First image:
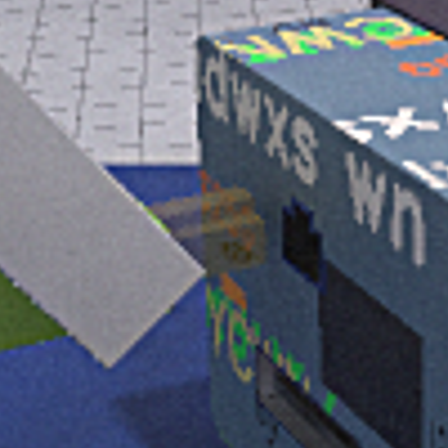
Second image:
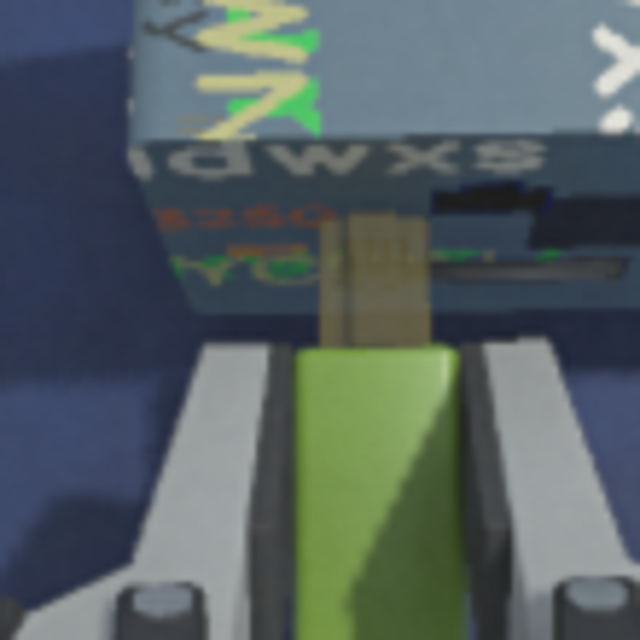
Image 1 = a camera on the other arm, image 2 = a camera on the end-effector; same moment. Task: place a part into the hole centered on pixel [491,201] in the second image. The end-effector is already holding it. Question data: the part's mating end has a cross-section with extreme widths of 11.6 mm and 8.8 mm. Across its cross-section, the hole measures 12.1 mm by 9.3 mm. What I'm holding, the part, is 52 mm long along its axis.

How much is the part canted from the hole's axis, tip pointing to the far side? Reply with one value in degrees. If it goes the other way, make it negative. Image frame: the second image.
-2
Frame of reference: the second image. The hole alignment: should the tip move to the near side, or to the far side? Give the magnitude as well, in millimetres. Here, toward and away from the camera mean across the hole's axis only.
near side, 1.0 mm
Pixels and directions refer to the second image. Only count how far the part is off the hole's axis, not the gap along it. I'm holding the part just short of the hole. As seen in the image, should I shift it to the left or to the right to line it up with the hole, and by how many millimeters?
To the right, 13.1 mm
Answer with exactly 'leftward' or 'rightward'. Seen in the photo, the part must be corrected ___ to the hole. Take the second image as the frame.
rightward
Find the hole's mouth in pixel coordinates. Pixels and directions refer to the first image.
(302, 248)
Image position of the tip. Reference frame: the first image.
(250, 227)
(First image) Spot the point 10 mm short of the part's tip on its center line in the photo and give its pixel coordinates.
(184, 242)
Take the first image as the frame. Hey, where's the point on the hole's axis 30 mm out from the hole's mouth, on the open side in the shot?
(94, 289)
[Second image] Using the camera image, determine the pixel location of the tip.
(373, 226)
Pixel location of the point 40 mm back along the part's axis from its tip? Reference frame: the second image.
(380, 603)
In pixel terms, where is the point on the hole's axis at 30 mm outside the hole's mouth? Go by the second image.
(502, 475)
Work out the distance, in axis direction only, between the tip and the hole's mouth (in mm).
2.2 mm
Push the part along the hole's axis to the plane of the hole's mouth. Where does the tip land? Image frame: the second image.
(373, 207)
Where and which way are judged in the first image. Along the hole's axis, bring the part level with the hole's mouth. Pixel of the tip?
(264, 225)
